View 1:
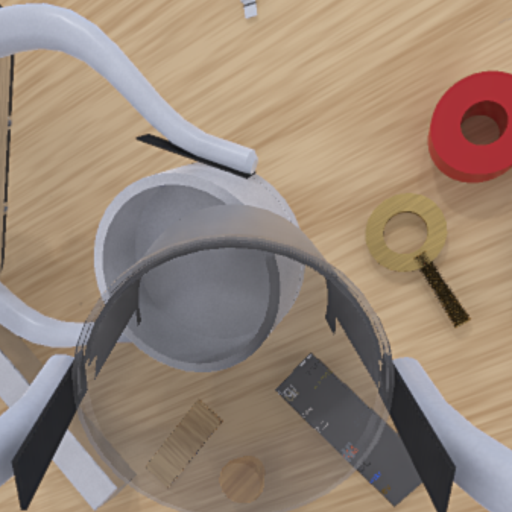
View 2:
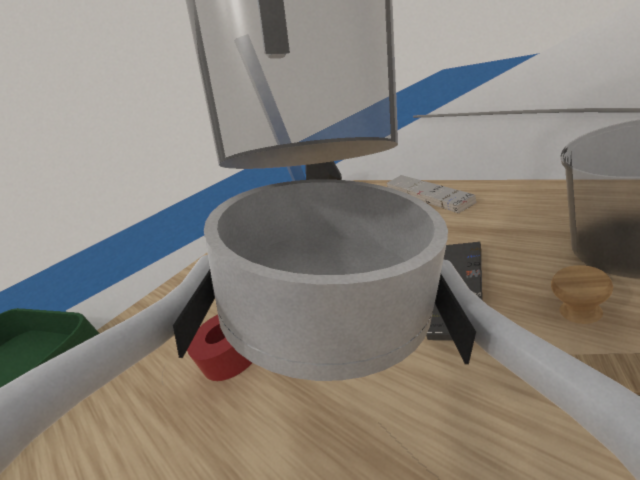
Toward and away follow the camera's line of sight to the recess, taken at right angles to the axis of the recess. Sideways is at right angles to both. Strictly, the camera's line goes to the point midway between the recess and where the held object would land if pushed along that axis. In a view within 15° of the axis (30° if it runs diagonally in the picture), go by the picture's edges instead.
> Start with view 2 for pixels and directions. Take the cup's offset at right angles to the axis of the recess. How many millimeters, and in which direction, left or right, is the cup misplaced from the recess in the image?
5 mm, left

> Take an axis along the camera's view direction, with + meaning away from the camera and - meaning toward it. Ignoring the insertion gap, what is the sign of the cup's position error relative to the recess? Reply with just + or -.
+

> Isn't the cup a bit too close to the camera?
No

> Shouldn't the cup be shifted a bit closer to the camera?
Yes

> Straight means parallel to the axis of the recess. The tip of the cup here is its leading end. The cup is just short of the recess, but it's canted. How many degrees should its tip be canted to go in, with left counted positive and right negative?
+6.9°

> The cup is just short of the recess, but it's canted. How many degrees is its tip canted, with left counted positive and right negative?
-6.9°

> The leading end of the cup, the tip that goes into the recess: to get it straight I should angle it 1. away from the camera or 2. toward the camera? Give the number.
1

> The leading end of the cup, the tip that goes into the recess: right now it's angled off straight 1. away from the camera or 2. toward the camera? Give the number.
2

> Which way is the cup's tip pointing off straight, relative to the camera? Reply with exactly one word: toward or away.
toward
